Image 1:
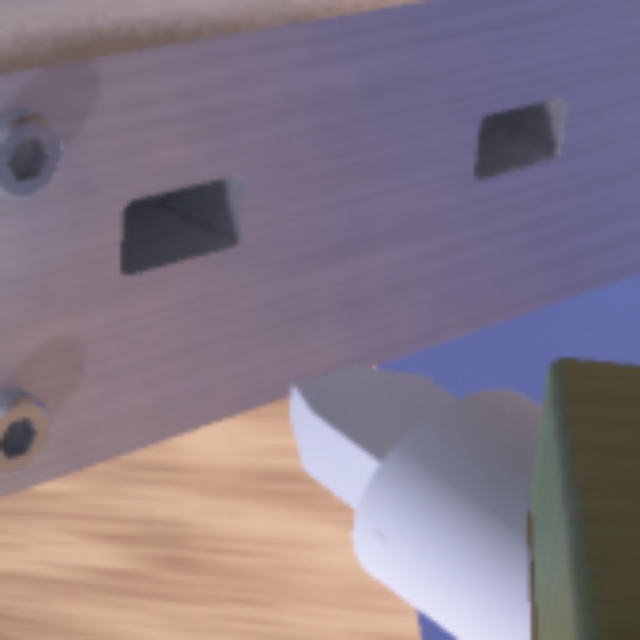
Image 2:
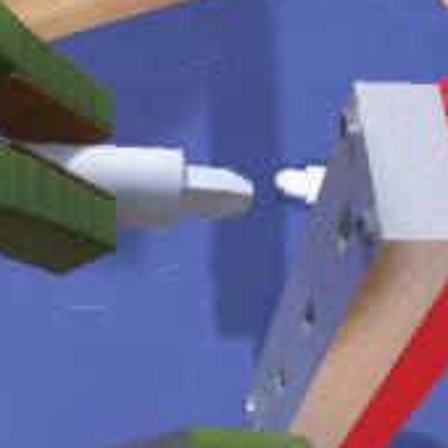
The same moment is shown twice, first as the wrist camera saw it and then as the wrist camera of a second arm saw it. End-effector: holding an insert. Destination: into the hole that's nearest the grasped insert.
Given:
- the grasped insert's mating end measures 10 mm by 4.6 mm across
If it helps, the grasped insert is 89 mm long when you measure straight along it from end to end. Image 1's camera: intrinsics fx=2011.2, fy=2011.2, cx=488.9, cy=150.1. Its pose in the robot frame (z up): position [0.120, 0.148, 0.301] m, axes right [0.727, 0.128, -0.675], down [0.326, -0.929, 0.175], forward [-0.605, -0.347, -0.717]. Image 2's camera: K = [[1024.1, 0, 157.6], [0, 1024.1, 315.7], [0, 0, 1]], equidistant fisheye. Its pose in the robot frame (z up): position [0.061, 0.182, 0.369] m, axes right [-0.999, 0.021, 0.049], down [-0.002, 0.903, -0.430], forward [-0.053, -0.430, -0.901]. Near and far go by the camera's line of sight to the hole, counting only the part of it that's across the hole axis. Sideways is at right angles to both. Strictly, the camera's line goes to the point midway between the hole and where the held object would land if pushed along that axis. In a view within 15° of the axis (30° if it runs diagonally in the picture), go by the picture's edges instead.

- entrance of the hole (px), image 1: (183, 224)
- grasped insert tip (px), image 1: (321, 389)
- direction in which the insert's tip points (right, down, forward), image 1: [-0.68, -0.38, 0.62]
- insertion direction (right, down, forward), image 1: [-0.73, -0.30, 0.61]
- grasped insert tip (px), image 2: (250, 197)
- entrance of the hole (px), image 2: (344, 228)
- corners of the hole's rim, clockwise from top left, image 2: (348, 198), (353, 226), (340, 257), (336, 230)
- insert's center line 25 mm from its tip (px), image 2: (111, 185)
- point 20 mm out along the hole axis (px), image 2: (235, 229)
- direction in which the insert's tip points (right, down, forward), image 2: [0.99, 0.07, 0.08]
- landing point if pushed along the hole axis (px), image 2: (342, 197)
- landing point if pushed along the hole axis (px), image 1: (163, 301)
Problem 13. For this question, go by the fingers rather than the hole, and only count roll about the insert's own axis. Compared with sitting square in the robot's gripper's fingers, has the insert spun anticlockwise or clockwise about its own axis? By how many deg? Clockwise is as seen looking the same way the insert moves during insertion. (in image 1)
0°
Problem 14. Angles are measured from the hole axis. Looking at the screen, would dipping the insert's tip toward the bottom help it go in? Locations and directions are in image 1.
Yes
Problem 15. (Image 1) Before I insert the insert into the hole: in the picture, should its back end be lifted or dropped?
Lifted
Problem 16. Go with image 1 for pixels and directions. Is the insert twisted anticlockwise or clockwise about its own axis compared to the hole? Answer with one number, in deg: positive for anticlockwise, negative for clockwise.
0
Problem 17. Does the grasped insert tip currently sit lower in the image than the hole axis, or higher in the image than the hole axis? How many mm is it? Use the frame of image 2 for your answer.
higher, 6 mm
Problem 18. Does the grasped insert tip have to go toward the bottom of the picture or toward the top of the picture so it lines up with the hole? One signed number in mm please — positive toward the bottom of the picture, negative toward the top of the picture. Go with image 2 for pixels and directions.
6
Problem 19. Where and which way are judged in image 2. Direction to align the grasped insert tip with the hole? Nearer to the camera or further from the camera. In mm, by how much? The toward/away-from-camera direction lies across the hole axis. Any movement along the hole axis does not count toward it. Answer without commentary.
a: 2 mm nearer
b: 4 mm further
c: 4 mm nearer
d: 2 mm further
a
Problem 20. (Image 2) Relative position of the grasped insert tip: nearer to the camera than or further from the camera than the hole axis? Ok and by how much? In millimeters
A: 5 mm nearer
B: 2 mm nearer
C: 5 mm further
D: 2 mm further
D
